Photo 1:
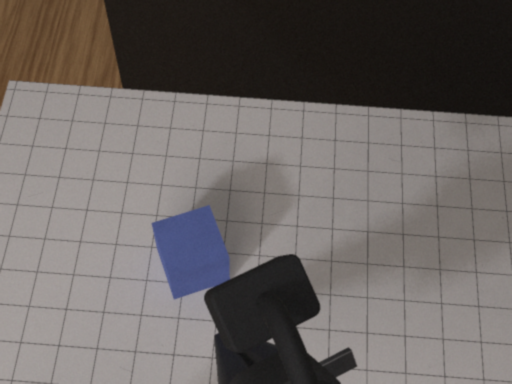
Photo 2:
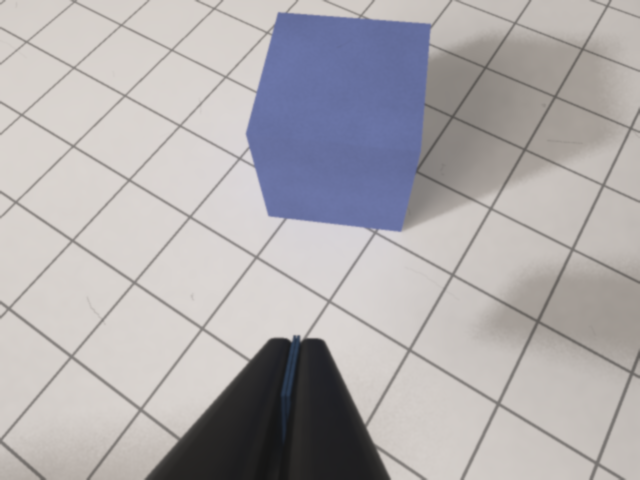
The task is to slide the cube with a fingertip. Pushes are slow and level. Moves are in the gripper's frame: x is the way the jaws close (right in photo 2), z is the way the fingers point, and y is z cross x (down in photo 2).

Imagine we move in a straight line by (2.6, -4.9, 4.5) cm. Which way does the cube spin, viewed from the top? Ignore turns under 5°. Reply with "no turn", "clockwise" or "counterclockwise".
counterclockwise
